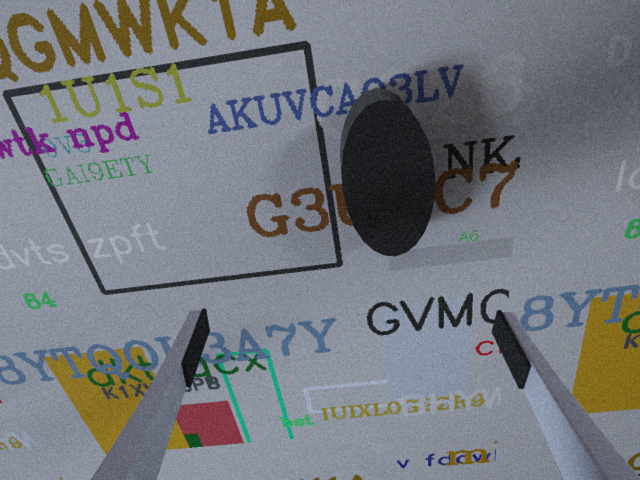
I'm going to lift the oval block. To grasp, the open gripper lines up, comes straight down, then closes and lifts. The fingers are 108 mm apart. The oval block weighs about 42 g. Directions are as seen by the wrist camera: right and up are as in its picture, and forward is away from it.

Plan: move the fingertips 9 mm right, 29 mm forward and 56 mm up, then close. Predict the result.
It's held firmly, and lifts cleanly.

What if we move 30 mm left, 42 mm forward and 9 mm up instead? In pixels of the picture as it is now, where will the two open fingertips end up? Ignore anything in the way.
[169, 284] and [395, 285]

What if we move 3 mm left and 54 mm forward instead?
[229, 299] and [444, 300]

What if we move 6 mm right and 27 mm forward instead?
[238, 308] and [483, 309]

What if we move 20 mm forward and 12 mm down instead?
[220, 338] and [474, 339]

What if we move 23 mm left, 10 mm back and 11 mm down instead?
[137, 356] and [441, 358]

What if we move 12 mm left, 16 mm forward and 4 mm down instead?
[189, 321] and [449, 322]

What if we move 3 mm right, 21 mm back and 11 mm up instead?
[202, 298] and [528, 299]

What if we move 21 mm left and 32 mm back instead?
[113, 338] and [467, 340]
